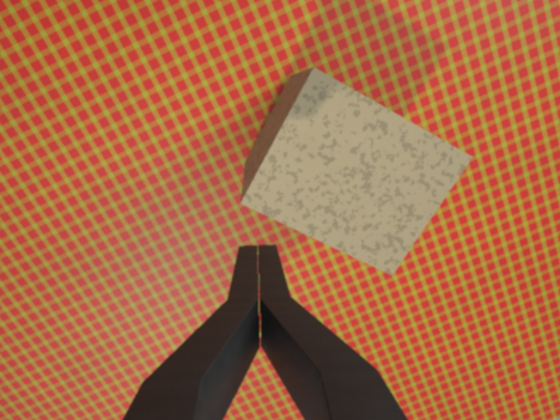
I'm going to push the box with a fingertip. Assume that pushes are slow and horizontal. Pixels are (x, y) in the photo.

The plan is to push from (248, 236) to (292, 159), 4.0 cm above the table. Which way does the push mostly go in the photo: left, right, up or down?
up

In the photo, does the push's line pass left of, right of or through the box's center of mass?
Left of it

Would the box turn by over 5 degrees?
Yes
